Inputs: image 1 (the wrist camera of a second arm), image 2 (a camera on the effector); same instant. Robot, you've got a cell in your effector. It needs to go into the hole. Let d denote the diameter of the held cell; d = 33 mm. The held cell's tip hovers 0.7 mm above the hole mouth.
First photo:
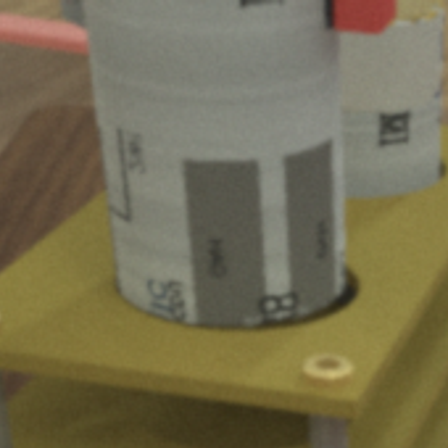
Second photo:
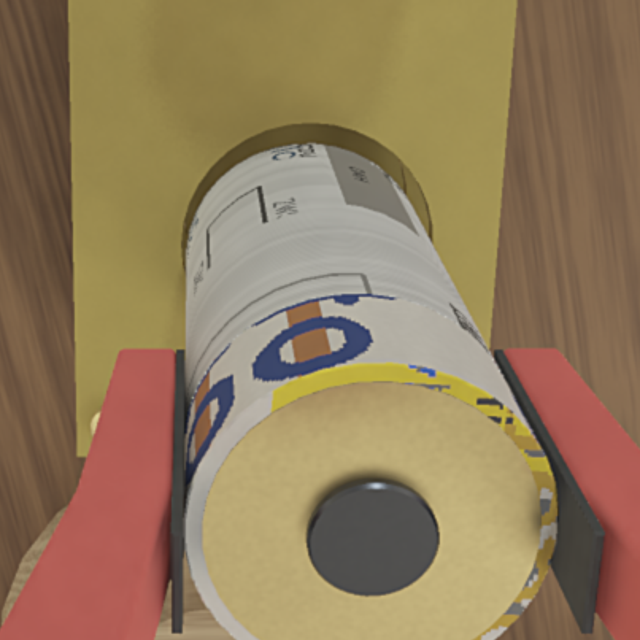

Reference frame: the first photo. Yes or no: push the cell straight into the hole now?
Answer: Yes. It's lined up and straight, so push it straight in.
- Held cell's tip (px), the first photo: (232, 279)
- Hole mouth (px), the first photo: (238, 282)
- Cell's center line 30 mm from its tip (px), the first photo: (217, 66)
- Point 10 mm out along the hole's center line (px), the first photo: (235, 214)
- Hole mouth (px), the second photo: (307, 244)
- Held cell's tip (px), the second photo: (303, 254)
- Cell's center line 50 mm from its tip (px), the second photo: (353, 460)
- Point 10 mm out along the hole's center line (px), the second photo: (315, 271)
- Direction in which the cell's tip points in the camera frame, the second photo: [0.00, -0.28, 0.96]
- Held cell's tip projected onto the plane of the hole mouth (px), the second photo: (303, 252)
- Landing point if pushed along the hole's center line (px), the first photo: (233, 284)
